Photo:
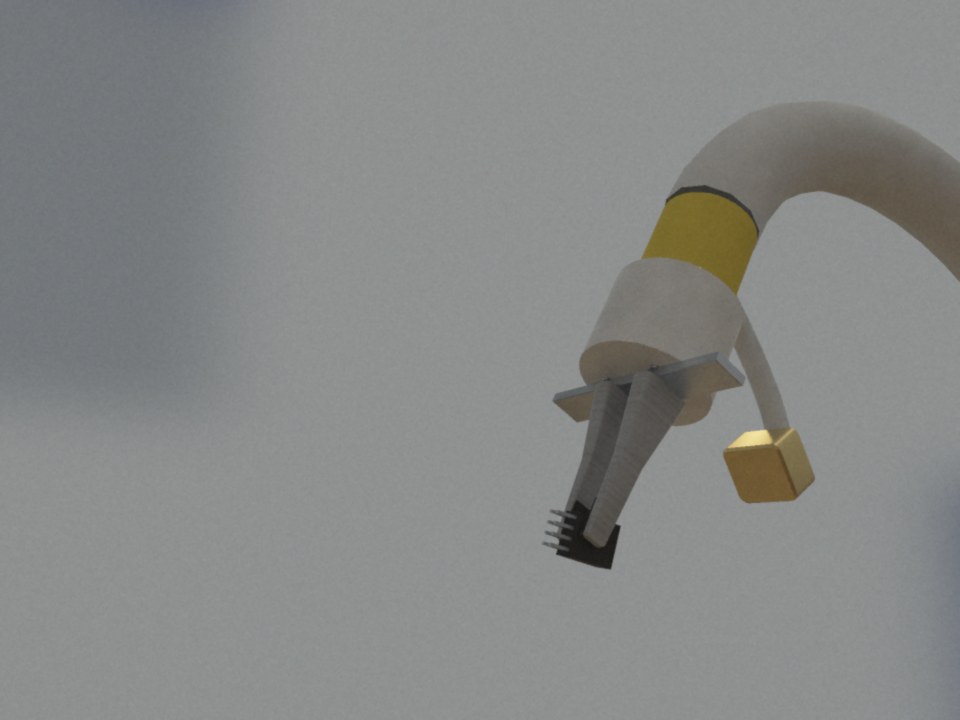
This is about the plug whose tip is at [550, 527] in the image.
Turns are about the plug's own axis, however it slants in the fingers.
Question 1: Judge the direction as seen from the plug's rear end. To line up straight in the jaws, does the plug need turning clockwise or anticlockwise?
clockwise
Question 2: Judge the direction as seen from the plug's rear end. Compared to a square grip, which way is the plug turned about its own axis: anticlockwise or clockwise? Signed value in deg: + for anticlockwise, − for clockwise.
9
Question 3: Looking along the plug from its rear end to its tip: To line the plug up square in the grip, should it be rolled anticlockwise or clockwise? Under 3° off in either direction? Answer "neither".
clockwise
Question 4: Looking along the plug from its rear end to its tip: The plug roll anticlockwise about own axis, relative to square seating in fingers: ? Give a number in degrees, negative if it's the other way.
9
